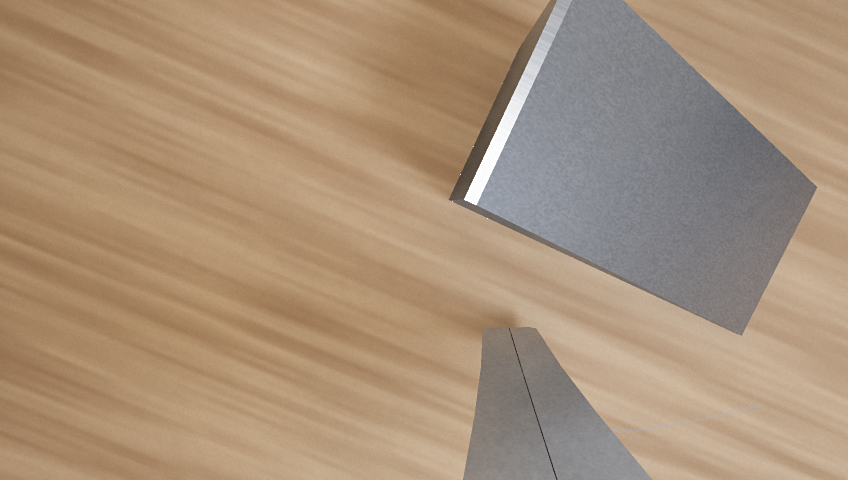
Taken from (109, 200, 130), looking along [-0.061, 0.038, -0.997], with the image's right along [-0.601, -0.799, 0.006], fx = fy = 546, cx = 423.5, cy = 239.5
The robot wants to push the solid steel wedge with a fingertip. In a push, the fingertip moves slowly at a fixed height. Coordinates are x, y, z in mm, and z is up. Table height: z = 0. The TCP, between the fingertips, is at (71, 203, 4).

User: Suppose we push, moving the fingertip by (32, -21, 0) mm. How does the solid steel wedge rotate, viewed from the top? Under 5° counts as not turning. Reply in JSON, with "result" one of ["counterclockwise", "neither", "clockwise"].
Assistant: {"result": "clockwise"}

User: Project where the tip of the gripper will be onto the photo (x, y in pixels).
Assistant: (499, 171)

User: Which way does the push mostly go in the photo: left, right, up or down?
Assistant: up

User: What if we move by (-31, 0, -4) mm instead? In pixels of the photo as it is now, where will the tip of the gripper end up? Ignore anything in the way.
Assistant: (580, 433)

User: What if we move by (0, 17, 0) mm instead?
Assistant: (450, 379)

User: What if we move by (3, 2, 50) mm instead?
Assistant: (540, 416)

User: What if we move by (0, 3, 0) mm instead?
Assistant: (495, 345)
